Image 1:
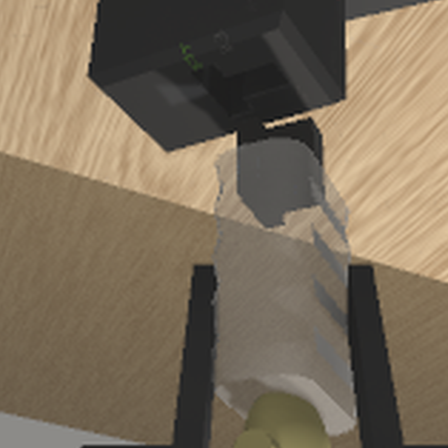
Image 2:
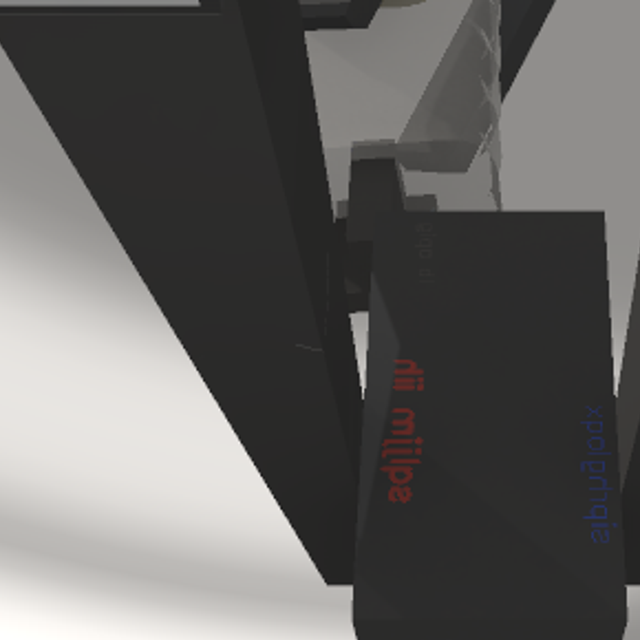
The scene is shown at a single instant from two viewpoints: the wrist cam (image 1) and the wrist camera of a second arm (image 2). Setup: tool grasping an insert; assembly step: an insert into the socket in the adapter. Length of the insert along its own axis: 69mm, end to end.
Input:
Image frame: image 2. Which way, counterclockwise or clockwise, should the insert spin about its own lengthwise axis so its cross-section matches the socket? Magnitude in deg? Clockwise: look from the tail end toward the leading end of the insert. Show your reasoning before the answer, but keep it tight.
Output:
Across its leading end, its midline runs from [328, 280] to [427, 274]
Matched to the socket, that would run from [327, 277] to [428, 277]
So it's rolled about 5° clockwise
Final answer: counterclockwise, 5°
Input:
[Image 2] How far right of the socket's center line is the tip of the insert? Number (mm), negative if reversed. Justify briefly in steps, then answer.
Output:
Leading end at [377, 277], socket at [493, 284]
Gap along the axis ≈ 0.7 mm
Pushed straight in, it lands at [377, 281]
Its miss has a component of 116.3 px left
Scale that way ≈ 8.29 px/mm
Offset = 116.3 / 8.29 = 14.0 mm
Final answer: -14.0
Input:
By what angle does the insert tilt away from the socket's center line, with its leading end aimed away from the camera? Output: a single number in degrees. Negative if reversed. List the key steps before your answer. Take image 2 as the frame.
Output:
Leading end at [377, 277]
30 mm back along its center line: [386, 97]
If it were straight, that would be at [387, 102]
The difference has a component of 5.0 px towards the camera
At about 6.6 px/mm, that's 5.0 / 6.6 = 0.8 mm
Its tail end leans asin(0.8 / 30) = 2° that way, so its leading end points away from the camera
Final answer: 2
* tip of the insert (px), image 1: [284, 132]
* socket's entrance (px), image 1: [245, 85]
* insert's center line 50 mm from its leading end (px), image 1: [287, 393]
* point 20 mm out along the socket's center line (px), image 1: [241, 184]
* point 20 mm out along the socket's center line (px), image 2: [493, 163]
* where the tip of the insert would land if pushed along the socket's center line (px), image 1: [284, 129]
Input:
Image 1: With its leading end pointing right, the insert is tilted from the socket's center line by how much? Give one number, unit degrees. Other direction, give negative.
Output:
-1
